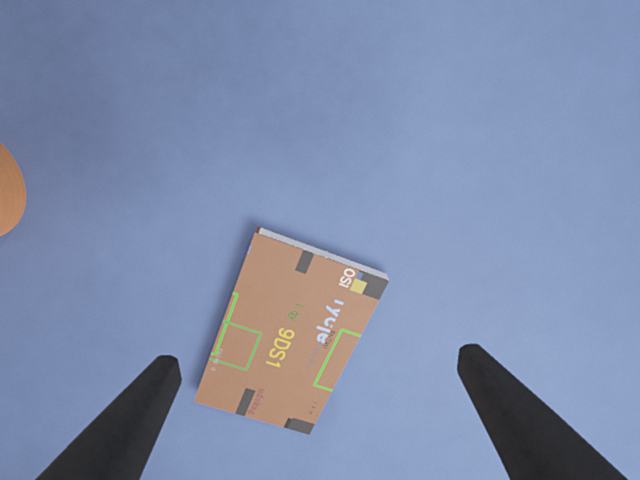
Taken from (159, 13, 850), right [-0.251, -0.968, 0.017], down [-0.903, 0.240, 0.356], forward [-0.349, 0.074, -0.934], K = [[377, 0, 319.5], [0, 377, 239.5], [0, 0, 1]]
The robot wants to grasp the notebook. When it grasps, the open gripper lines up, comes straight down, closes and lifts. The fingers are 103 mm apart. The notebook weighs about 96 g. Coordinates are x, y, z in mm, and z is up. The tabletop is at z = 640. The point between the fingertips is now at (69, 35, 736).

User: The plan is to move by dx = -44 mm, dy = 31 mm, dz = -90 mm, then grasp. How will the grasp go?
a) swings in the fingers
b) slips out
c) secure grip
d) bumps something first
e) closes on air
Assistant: c

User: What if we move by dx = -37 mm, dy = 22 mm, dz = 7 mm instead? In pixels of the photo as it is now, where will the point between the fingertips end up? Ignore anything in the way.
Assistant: (289, 463)

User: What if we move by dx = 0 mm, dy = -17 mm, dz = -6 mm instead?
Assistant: (360, 344)
